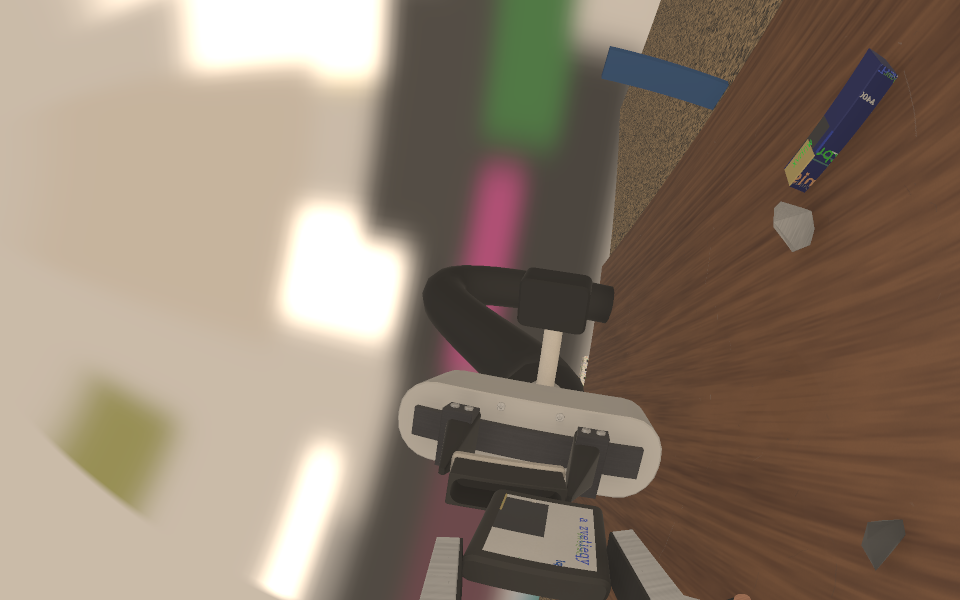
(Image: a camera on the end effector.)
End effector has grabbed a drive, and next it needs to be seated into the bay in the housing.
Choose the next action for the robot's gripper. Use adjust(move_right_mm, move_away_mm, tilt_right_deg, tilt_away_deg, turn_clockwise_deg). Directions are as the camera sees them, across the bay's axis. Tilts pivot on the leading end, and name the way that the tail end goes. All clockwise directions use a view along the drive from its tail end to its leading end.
adjust(-16.4, -3.2, 8, 3, 0)
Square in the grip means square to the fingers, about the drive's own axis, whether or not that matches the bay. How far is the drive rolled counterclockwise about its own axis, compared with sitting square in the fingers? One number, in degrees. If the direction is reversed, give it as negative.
-8
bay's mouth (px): [506, 498]
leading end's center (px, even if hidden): [547, 508]
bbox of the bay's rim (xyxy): [450, 479, 561, 515]
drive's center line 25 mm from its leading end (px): [542, 538]
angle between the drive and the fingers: 13°
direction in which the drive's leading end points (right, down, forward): [0.24, 0.04, 0.97]
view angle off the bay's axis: 27°
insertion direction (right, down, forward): [0.09, 0.01, 1.00]
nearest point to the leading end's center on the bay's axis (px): [505, 504]
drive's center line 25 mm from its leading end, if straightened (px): [552, 540]
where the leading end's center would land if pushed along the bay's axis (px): [546, 501]
